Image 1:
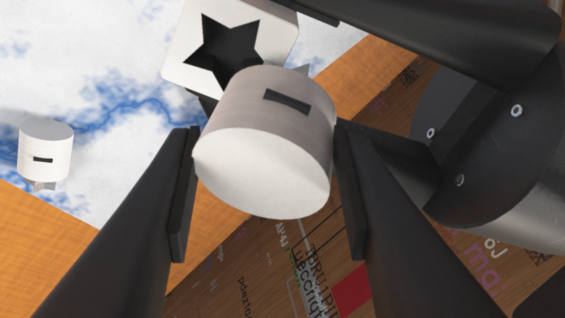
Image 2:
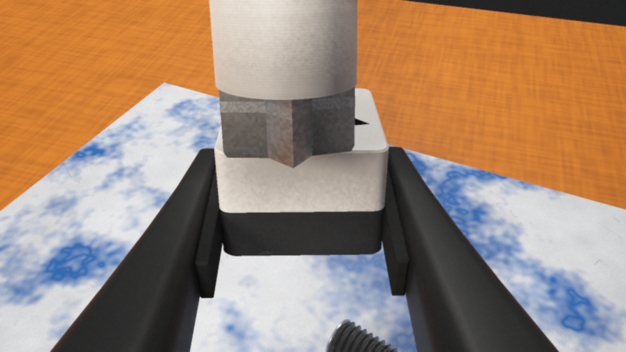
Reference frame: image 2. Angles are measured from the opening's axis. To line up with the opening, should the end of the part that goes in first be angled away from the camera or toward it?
away

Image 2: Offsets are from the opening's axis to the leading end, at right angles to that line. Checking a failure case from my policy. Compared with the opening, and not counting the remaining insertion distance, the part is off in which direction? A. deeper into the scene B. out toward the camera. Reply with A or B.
B

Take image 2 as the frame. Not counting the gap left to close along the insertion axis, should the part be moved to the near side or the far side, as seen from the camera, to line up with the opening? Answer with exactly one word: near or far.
far

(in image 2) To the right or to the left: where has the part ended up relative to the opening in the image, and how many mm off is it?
To the left, 2.6 mm

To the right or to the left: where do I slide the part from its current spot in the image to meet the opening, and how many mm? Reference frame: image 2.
To the right, 2.6 mm

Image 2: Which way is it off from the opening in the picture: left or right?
Left
